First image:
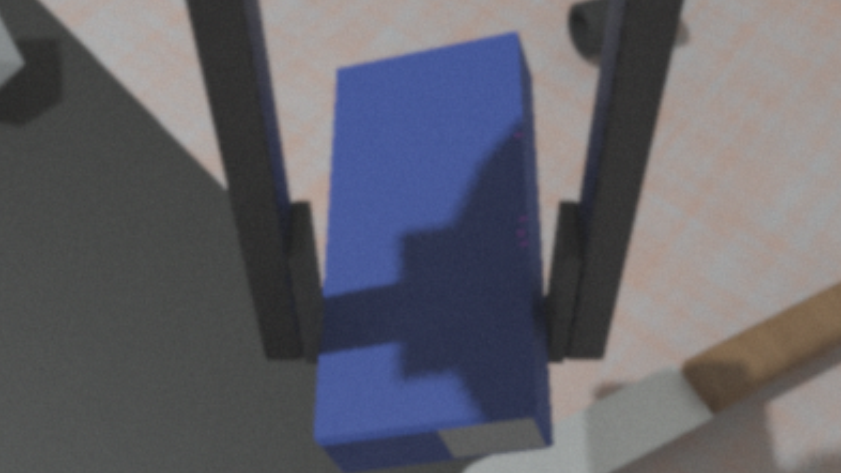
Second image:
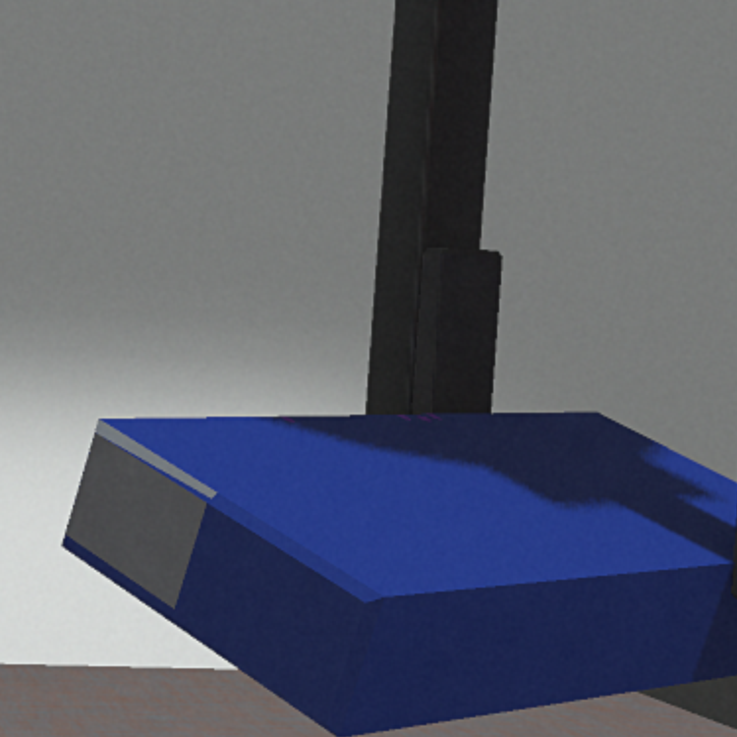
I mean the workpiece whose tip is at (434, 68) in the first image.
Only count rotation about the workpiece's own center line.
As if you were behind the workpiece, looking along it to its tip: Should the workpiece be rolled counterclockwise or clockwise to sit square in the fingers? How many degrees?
16.2° clockwise
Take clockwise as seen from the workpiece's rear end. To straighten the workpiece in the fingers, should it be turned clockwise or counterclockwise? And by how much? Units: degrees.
16.2° clockwise
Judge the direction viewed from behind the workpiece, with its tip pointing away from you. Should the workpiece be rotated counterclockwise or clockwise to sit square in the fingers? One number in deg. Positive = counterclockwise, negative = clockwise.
-16.2
